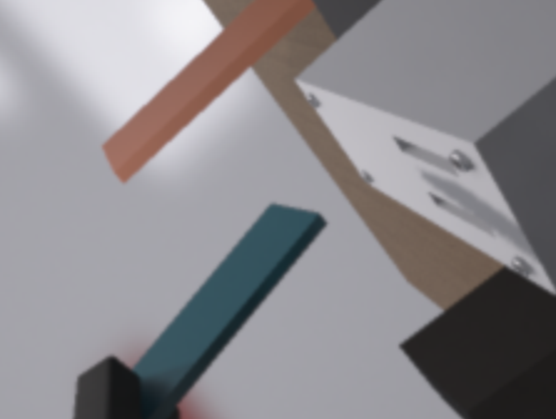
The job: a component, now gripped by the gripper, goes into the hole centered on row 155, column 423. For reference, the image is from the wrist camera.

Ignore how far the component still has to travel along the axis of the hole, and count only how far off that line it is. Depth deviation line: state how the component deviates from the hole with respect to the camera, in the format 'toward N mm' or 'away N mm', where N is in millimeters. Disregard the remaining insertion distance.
away 10.5 mm
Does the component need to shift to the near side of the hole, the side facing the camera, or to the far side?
near
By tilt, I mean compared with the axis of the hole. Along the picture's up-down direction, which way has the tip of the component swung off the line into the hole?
Upward
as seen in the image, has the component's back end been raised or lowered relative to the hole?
it's been lowered.
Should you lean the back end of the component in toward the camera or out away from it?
away
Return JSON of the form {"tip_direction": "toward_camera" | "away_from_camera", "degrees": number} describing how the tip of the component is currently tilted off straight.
{"tip_direction": "away_from_camera", "degrees": 14}
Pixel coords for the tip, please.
(298, 212)
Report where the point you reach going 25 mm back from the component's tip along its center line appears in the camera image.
(226, 298)
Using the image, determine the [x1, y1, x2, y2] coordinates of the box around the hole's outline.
[391, 134, 460, 178]
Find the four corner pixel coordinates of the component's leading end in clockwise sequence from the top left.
(271, 202), (320, 212), (328, 223), (279, 211)
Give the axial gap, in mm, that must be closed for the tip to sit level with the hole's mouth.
23.4 mm
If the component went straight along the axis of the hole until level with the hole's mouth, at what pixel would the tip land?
(386, 138)
